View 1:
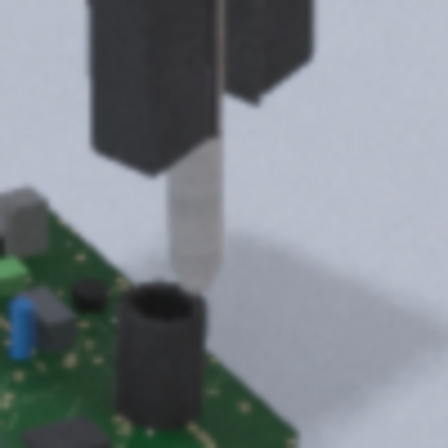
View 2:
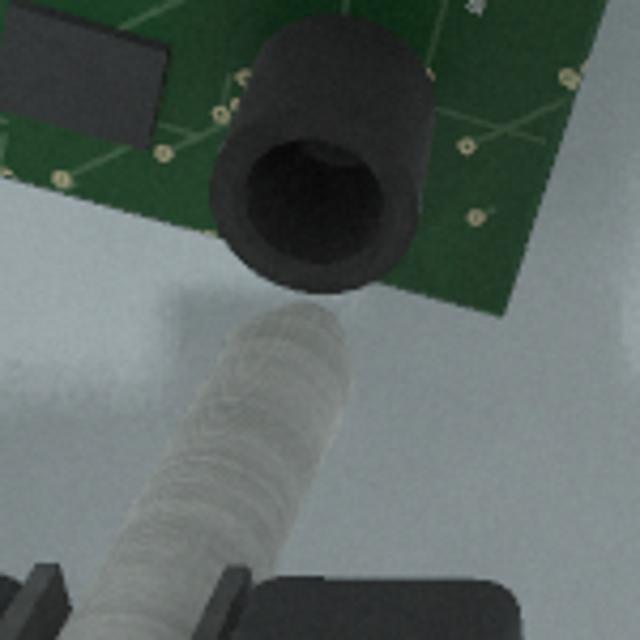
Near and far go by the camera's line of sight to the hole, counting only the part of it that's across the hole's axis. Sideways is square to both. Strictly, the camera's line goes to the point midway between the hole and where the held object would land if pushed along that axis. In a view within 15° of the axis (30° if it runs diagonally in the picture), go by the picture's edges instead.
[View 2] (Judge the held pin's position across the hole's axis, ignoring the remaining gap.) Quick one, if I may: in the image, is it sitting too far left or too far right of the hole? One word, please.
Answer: right

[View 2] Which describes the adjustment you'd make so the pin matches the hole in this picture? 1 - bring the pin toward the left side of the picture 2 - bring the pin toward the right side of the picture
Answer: 1

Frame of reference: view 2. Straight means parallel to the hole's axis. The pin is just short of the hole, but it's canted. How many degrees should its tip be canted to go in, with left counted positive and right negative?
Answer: +6.5°

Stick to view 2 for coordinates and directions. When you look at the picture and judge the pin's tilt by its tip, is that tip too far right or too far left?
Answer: The tip is too far right.

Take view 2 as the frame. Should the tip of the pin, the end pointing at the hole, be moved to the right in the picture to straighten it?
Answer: No

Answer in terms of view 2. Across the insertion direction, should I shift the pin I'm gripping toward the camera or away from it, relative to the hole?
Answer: I should shift it toward the camera.

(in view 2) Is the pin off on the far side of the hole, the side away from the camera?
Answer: Yes

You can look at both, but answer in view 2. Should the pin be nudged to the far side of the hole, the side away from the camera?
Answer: No

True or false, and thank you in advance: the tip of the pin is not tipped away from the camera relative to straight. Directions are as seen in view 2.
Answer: True

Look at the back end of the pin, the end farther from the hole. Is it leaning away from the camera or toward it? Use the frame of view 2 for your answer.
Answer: Away

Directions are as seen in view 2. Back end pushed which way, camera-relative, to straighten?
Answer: Toward the camera.
